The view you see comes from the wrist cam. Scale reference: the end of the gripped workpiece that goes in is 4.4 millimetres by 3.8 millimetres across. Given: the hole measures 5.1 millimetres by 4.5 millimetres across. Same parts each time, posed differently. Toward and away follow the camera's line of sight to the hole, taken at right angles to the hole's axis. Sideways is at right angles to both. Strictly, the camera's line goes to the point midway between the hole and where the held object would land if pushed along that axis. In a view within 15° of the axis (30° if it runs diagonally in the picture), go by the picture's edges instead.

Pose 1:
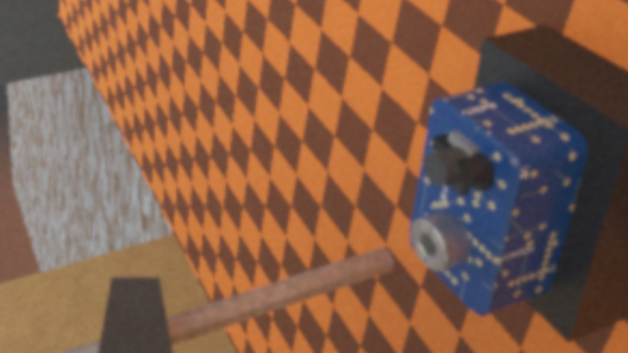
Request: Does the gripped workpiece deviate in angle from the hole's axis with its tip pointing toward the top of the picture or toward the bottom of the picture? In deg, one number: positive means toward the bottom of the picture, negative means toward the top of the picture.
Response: 0

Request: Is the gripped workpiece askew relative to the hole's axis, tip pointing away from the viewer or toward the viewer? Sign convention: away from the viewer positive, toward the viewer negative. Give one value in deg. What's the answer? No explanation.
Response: 0

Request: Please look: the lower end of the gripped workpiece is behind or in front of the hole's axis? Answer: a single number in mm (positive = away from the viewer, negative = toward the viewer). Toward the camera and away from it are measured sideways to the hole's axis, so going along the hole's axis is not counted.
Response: 0.0
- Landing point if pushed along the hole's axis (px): (427, 245)
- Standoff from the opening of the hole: 9.3 mm

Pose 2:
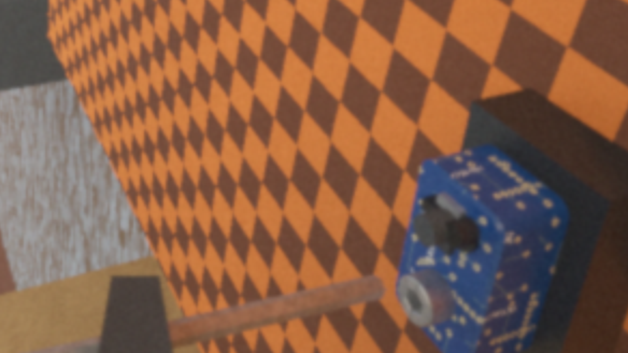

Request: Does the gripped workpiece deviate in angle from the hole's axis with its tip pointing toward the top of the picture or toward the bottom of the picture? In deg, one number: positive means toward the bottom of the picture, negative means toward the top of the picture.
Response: +3

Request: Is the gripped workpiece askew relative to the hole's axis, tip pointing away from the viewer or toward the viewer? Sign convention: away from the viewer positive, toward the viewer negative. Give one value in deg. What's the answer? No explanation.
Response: +5

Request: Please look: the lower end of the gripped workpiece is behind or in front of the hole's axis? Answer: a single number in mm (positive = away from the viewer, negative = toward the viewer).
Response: -5.4
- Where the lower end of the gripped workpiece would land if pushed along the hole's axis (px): (417, 273)
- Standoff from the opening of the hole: 9.5 mm

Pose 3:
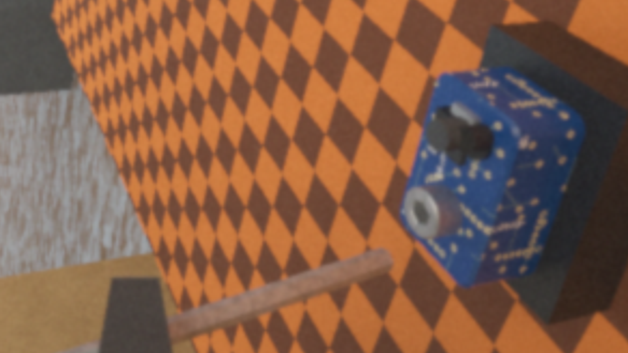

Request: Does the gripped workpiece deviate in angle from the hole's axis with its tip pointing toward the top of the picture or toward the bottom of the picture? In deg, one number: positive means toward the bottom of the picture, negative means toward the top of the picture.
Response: -6

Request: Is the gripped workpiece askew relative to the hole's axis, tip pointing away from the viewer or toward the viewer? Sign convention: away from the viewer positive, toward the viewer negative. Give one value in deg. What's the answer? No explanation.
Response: -4

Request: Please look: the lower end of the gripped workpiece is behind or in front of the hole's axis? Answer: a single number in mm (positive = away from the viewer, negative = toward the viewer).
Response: -0.6
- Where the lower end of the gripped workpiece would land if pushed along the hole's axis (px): (432, 250)
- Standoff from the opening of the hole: 10.7 mm

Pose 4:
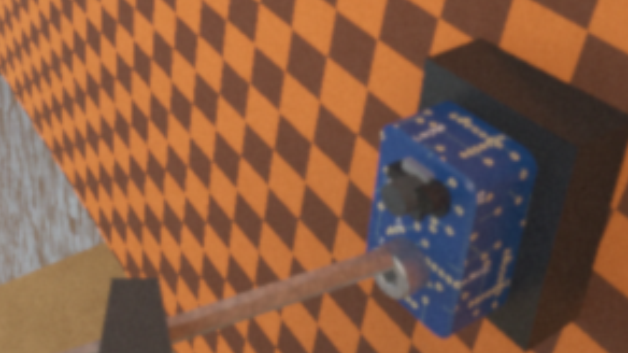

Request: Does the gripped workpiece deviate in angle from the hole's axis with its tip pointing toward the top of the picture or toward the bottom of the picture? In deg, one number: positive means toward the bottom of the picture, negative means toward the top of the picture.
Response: +7

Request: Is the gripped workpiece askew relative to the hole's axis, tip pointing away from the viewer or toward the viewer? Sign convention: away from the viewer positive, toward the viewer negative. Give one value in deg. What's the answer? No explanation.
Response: -4

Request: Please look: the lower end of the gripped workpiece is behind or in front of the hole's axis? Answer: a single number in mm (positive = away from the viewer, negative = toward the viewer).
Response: -3.3
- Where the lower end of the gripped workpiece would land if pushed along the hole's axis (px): (389, 257)
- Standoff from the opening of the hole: 0.4 mm

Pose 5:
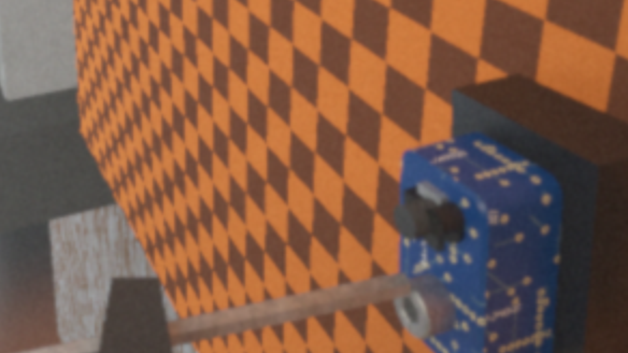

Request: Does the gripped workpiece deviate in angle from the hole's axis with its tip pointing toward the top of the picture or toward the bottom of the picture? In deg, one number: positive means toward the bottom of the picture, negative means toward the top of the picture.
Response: +5

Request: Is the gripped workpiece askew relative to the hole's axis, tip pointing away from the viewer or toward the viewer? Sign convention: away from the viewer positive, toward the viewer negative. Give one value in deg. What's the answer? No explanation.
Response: -5

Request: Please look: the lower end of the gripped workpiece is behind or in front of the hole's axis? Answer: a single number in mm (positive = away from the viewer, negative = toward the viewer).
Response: -3.4
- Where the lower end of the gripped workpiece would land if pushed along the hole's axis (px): (407, 283)
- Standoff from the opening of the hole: 0.4 mm

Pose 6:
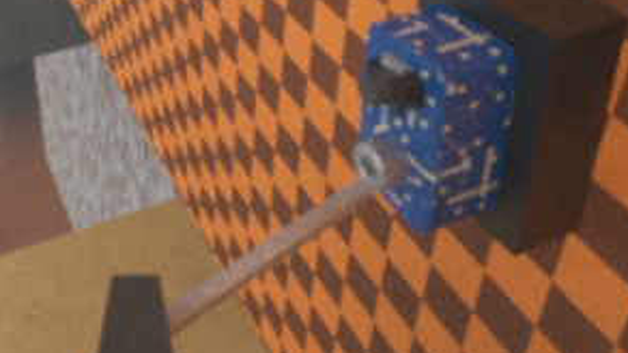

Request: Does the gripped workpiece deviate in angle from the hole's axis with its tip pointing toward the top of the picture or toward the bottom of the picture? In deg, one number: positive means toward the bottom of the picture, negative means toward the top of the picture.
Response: -12

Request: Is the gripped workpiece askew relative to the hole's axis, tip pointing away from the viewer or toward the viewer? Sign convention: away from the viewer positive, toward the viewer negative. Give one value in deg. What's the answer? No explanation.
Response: +1
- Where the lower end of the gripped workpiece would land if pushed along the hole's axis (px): (372, 185)
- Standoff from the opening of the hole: 1.8 mm

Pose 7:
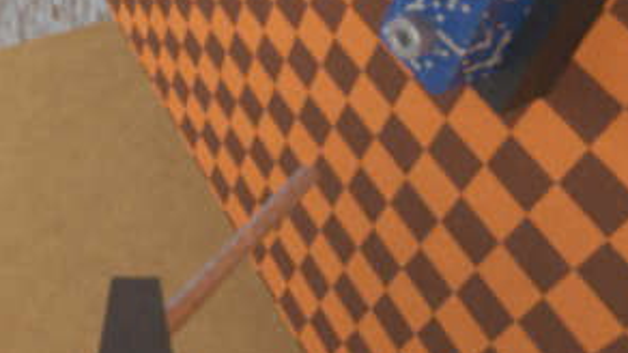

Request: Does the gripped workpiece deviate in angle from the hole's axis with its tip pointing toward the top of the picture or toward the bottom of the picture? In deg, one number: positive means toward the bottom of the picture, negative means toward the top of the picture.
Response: -16

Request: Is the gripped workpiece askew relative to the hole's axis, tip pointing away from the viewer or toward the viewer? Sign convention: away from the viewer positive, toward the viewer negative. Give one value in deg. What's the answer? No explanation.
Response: +15
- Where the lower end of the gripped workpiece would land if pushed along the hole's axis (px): (416, 132)
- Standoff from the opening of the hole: 30.0 mm

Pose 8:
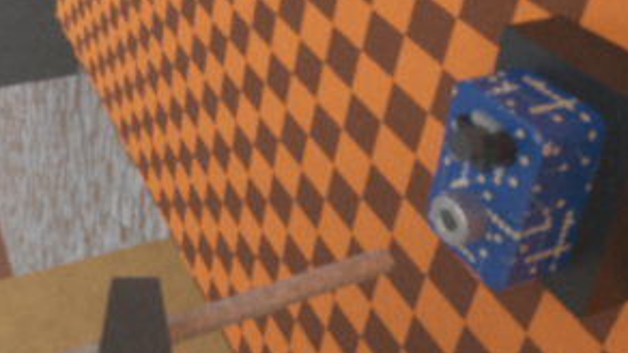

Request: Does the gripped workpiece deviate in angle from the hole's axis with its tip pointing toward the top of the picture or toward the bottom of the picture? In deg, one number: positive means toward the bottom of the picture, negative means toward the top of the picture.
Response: -1

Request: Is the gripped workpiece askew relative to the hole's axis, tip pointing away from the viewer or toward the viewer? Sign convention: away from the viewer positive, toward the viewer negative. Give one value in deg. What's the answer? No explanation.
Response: -2

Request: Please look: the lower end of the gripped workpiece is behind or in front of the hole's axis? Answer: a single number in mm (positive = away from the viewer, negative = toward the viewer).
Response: -0.8
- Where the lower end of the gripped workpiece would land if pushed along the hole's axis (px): (456, 237)
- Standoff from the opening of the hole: 16.9 mm
